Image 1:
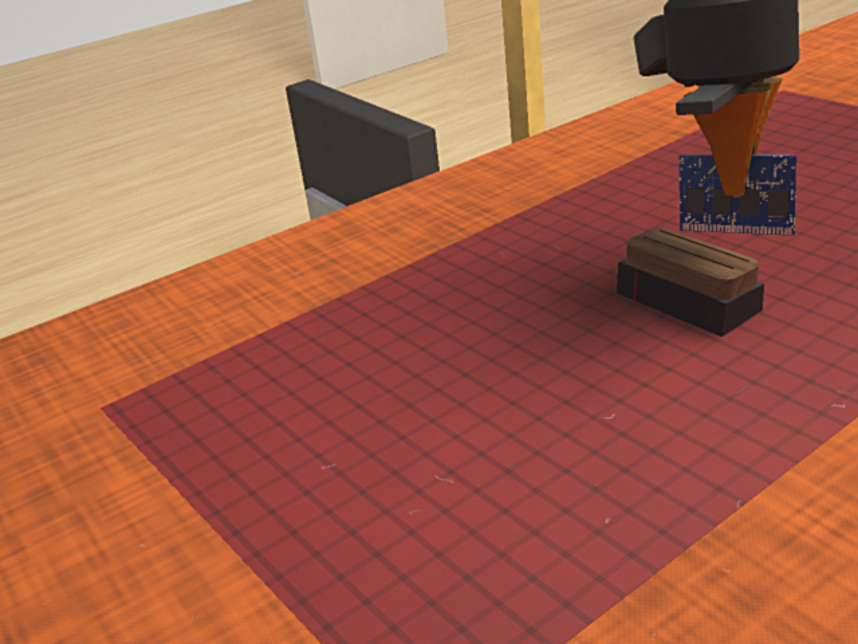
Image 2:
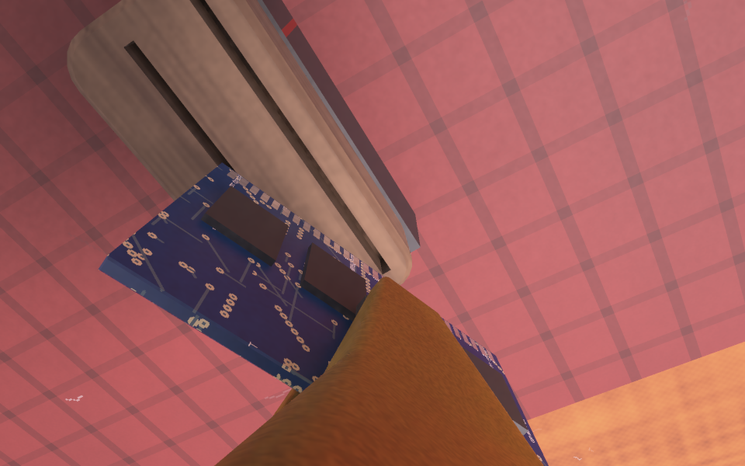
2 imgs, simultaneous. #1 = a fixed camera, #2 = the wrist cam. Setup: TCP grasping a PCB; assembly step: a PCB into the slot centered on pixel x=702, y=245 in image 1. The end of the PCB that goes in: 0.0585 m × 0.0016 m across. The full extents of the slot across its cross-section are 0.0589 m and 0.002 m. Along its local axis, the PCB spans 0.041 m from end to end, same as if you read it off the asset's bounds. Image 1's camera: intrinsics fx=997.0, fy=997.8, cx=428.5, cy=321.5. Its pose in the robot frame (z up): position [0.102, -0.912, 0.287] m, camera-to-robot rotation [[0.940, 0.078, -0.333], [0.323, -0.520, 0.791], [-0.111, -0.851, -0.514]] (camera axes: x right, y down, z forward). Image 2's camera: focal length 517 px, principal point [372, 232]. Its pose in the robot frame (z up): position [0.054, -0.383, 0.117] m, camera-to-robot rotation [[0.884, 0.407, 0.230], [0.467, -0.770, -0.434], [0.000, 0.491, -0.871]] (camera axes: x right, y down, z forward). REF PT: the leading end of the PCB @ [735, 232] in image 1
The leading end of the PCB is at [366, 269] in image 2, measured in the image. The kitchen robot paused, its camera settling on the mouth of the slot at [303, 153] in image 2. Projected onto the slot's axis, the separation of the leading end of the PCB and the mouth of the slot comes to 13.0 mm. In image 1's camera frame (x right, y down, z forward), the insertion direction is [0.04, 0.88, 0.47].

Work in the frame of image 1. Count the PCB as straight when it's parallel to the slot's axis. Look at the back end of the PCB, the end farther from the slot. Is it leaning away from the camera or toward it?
Away
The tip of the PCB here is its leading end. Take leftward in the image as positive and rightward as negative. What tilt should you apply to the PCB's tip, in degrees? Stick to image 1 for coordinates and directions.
5°
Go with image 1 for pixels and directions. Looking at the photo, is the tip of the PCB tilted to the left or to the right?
To the right.
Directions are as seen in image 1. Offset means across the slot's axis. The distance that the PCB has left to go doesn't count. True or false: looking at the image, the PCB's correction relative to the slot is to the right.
False
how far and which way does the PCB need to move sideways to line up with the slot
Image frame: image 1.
16.2 mm left
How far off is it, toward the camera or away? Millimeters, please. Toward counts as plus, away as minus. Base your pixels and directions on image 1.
+10.7 mm
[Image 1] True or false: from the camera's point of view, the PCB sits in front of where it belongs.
True
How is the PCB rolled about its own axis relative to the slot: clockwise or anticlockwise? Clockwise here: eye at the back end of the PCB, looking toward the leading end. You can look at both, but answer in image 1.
anticlockwise
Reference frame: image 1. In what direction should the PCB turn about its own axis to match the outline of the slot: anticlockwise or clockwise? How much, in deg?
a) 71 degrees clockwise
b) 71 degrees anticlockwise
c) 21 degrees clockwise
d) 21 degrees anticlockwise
c
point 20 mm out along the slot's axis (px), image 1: [705, 210]
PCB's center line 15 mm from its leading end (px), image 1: [735, 204]
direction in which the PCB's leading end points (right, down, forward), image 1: [0.10, 0.93, 0.34]
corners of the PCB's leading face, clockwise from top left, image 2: [227, 165], [491, 352], [486, 358], [221, 173]
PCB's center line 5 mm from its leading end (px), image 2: [367, 281]
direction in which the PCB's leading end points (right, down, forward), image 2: [-0.04, -0.32, 0.95]
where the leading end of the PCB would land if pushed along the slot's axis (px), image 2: [361, 234]
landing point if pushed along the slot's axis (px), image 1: [733, 255]
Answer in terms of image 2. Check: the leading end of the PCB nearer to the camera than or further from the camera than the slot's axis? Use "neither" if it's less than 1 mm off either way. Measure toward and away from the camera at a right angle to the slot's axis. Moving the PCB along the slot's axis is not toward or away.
further
